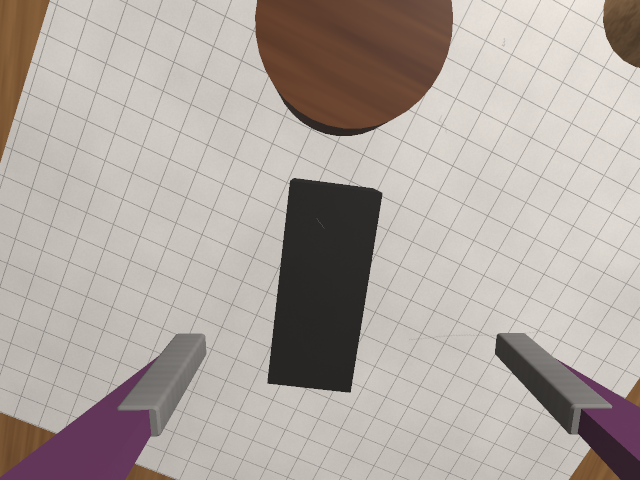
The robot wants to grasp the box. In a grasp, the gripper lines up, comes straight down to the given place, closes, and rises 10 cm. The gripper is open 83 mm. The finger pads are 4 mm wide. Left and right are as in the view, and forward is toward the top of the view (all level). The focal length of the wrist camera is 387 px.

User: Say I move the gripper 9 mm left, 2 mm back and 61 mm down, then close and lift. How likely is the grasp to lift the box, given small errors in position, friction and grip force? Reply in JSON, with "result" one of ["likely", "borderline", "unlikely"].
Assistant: {"result": "likely"}

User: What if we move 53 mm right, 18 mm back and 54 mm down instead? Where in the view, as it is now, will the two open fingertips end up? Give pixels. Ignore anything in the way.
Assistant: [365, 323] and [555, 323]

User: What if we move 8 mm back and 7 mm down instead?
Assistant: [213, 358] and [482, 357]

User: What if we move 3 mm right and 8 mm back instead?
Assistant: [217, 370] and [501, 369]

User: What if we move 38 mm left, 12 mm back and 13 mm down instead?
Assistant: [101, 359] and [356, 359]
